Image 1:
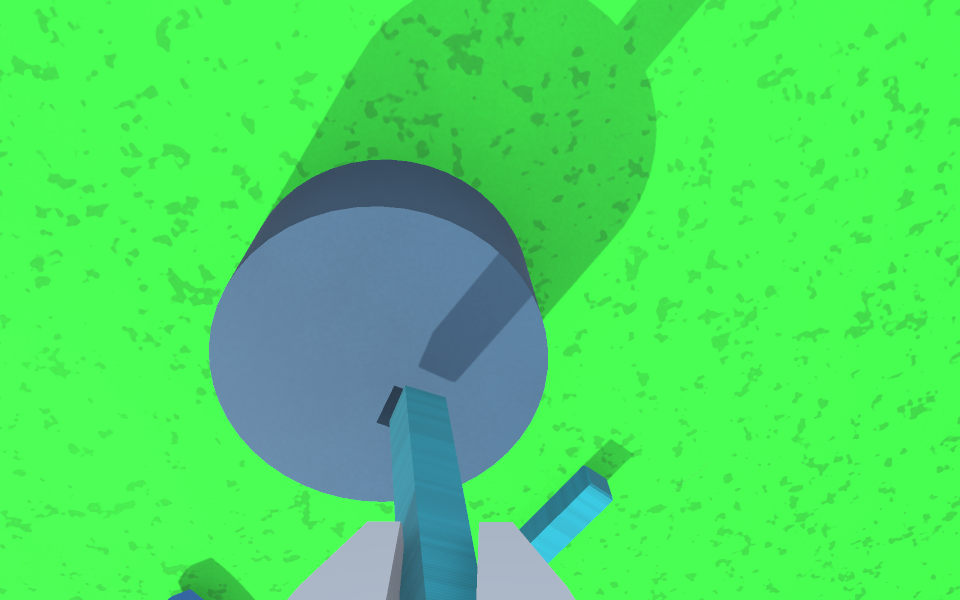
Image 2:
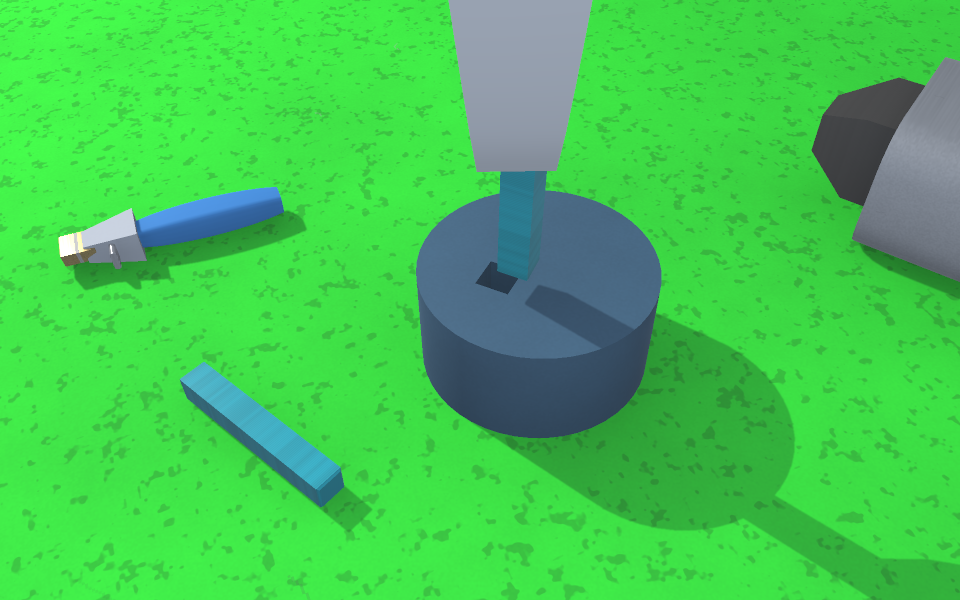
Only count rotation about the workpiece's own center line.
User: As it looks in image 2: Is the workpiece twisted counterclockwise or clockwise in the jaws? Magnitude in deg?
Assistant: Clockwise, 24°

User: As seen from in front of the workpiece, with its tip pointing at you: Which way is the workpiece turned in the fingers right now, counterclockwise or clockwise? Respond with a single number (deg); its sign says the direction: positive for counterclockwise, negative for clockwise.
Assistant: 24

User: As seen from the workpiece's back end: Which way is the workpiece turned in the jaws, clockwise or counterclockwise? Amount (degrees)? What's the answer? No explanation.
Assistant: Clockwise, 24°
